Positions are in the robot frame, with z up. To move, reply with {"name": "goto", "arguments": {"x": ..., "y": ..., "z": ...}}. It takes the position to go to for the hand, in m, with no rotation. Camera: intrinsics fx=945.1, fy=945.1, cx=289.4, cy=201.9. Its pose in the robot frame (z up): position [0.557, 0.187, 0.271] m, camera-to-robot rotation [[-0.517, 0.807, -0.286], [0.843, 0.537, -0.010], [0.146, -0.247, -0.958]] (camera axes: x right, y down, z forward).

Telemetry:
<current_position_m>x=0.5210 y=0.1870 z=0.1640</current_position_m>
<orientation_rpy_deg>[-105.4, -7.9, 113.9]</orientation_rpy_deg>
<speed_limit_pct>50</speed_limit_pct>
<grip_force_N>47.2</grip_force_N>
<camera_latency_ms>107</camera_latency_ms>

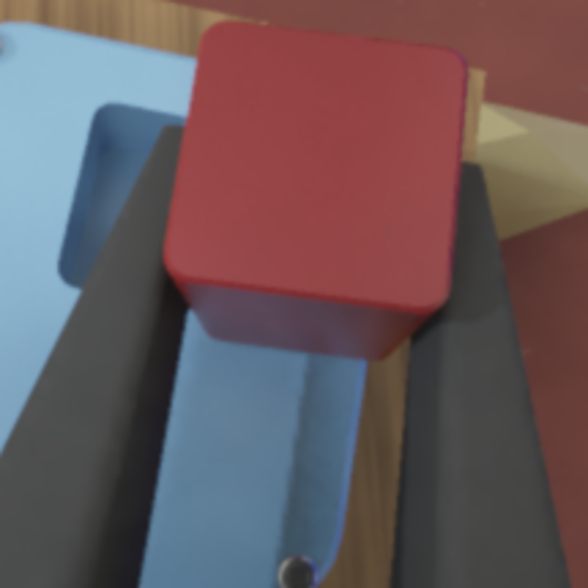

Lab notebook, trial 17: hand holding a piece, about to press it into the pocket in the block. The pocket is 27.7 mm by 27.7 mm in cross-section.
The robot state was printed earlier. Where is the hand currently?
x=0.5210 y=0.1870 z=0.1640
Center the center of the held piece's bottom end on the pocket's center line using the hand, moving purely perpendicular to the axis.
{"name": "goto", "arguments": {"x": 0.5252, "y": 0.1670, "z": 0.1640}}
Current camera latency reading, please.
107 ms
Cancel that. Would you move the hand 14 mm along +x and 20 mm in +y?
{"name": "goto", "arguments": {"x": 0.5350, "y": 0.2070, "z": 0.1640}}
